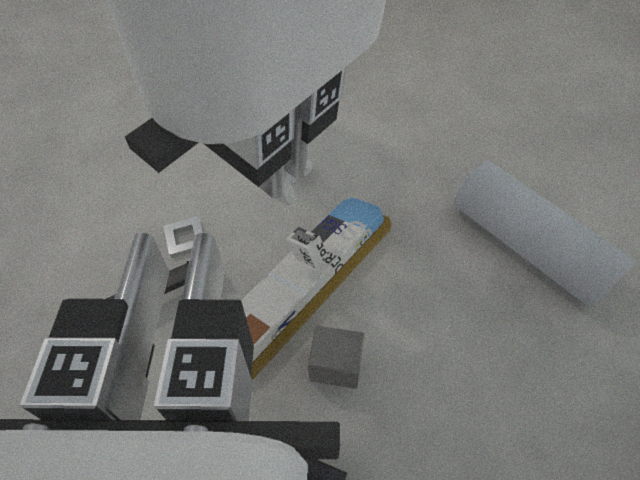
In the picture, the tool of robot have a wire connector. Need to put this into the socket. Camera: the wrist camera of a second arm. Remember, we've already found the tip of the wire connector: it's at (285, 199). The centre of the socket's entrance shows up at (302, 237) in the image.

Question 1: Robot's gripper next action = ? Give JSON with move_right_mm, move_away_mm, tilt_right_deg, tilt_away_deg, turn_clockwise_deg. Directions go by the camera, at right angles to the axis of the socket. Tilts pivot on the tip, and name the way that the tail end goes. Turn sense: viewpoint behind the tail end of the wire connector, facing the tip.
{"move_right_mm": 0.0, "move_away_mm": 0.0, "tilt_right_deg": 0, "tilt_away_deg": 0, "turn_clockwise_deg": 0}
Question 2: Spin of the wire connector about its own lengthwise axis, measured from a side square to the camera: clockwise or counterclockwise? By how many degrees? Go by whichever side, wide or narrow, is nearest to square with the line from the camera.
Counterclockwise, 30°
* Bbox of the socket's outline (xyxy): [290, 229, 315, 245]
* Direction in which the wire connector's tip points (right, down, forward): [0.28, 0.69, 0.66]
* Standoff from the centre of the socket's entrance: 23.3 mm
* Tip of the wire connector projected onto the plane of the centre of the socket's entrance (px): (302, 237)
